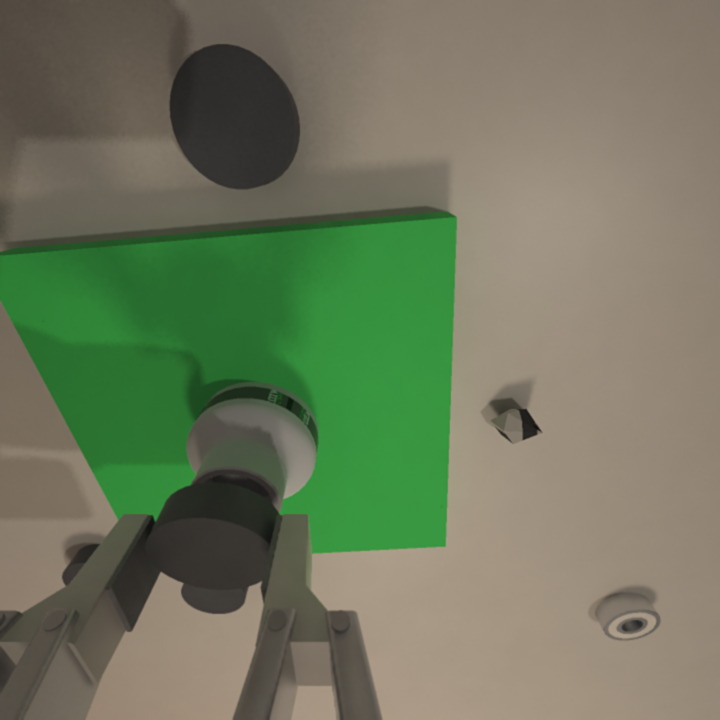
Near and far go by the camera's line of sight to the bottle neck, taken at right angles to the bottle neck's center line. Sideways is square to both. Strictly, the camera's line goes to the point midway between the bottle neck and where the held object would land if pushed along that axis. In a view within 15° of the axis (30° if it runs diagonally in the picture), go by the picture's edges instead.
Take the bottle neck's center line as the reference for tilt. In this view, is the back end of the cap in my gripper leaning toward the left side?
No
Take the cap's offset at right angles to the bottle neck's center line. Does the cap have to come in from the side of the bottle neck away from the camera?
No
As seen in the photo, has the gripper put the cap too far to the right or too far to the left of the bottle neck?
It has put it too far to the left.
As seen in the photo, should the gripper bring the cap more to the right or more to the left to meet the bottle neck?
It should bring it more to the right.
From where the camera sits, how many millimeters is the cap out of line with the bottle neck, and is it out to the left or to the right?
1.4 mm, to the left
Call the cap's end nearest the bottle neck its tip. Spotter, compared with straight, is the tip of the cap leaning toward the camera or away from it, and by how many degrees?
Toward the camera, 5°
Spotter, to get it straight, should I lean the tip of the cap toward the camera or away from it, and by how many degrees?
Away from the camera, 5°
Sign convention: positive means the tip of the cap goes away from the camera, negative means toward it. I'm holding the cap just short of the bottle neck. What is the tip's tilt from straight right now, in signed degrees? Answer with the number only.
-5
